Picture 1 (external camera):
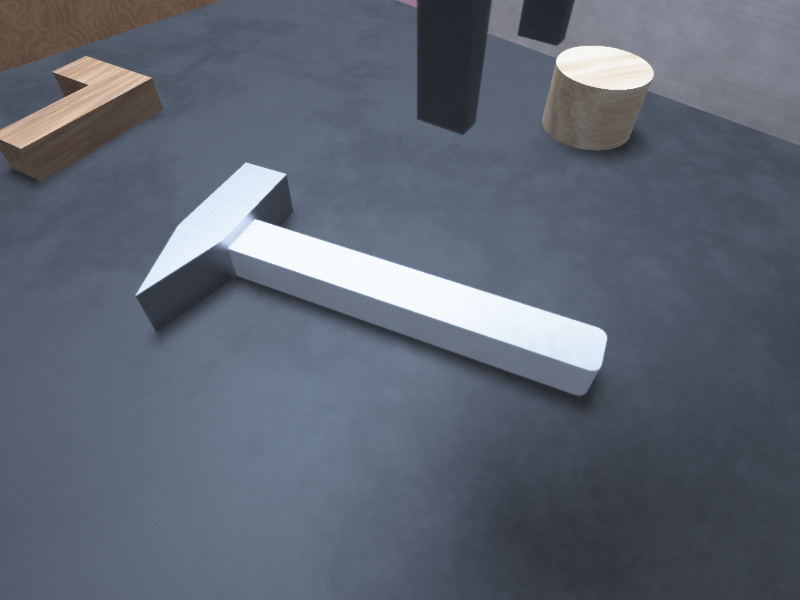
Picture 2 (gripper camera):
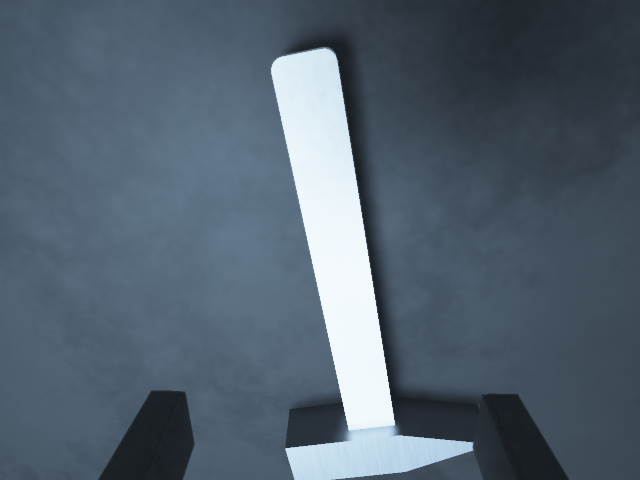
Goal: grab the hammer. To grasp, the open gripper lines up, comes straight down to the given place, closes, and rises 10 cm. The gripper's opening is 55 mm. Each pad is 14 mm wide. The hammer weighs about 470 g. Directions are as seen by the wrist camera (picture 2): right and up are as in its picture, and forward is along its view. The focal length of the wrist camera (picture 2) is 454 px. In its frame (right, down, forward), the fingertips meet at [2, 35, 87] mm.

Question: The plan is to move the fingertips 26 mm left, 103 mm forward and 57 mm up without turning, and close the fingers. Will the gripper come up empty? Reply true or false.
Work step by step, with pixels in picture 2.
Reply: Open fingertips: [197, 185] and [328, 185]
Their height above the table: 7 mm
Way in: a finger hits the hammer at [329, 178].
Answer: true
